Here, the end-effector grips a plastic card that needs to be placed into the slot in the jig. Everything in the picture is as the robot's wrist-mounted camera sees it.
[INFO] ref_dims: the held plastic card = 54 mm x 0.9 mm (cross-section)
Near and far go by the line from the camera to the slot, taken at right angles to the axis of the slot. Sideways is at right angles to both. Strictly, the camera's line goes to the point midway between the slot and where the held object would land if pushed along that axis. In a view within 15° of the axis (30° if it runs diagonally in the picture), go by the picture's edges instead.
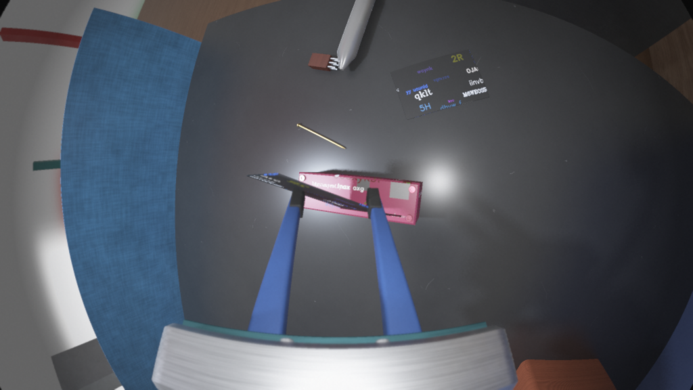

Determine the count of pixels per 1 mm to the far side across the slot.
1.1
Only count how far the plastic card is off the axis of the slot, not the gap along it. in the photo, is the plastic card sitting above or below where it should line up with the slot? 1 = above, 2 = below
1
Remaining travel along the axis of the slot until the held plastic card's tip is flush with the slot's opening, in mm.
Unclear at this size: roughly 12 to 34 mm. A closer look would help.
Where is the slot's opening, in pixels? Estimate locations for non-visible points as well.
(369, 211)
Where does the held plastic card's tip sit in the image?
(363, 211)
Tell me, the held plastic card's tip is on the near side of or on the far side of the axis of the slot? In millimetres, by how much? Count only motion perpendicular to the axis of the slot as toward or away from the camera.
Near side, 3 mm
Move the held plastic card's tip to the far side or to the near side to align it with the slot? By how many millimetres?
Far side, 3 mm
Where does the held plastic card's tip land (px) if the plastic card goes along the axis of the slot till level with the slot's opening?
(370, 207)
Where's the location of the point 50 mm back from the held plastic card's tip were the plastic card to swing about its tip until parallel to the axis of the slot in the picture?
(337, 223)
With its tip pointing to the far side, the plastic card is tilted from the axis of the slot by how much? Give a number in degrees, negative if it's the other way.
-17
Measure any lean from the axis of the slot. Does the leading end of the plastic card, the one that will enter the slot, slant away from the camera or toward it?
toward
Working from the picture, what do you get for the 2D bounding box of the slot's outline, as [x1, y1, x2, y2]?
[341, 207, 400, 216]
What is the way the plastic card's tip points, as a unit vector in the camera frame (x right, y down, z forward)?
[0.74, 0.26, 0.63]
